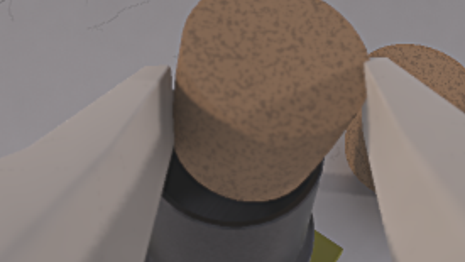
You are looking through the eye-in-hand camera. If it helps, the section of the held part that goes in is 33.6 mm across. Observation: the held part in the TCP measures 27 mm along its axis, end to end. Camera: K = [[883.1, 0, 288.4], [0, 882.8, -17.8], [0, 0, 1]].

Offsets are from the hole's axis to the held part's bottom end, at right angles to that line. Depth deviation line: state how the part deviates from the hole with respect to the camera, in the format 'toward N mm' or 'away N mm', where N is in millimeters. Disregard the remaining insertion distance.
away 1.0 mm
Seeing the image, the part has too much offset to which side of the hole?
The right
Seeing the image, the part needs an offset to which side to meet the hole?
The left
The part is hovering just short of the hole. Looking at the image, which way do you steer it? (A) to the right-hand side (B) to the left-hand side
B
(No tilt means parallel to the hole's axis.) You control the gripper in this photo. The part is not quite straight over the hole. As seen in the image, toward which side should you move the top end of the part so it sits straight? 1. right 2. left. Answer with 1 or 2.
2
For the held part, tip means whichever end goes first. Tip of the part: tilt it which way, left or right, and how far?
9° to the right
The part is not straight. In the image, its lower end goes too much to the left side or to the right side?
left
